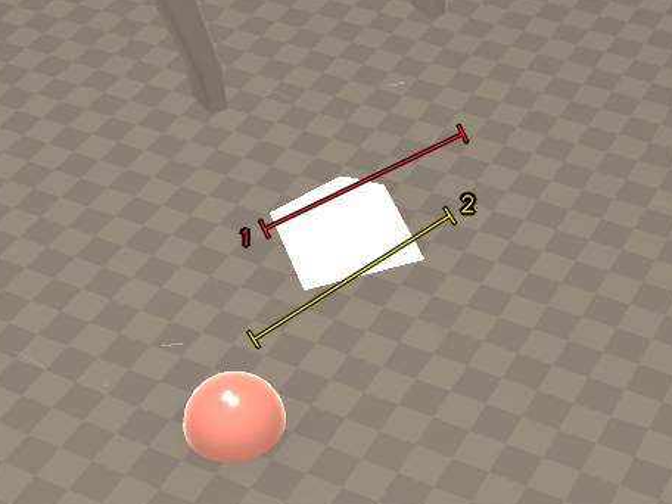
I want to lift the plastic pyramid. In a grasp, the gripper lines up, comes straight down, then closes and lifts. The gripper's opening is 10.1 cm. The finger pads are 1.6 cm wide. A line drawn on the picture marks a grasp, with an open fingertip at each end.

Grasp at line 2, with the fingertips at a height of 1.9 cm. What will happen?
The fingers miss it, and close on air.
